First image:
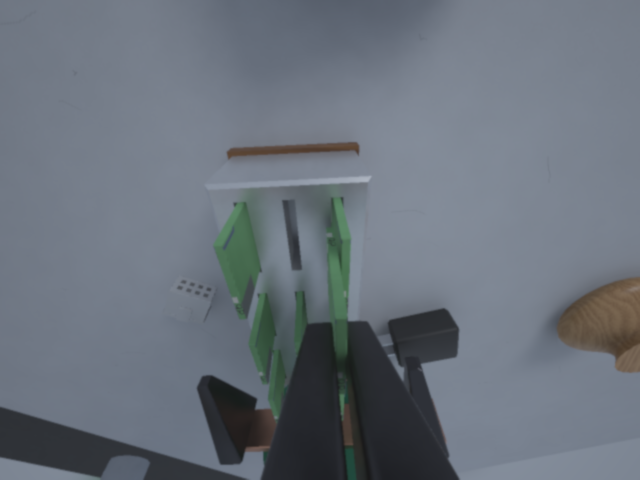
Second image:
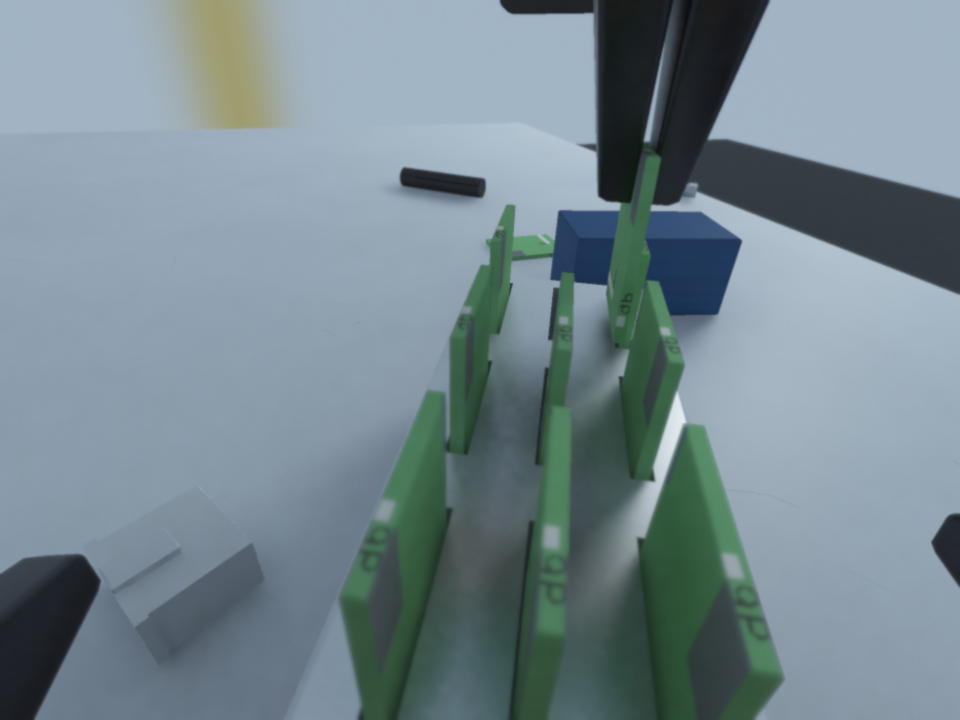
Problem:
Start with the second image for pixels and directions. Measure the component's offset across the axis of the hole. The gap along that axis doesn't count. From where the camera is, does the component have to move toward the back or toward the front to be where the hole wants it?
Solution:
back
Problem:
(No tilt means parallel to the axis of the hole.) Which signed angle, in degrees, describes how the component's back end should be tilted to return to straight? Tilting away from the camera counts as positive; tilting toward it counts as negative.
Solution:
-3°
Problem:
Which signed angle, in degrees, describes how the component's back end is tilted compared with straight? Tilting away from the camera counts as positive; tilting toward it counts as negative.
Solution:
+3°
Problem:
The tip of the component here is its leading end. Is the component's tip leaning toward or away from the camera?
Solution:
It's leaning toward the camera.
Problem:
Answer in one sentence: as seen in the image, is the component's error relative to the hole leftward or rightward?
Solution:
Its error is rightward.
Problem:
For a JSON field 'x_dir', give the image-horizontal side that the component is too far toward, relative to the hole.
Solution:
right
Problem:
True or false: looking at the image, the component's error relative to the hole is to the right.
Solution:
True
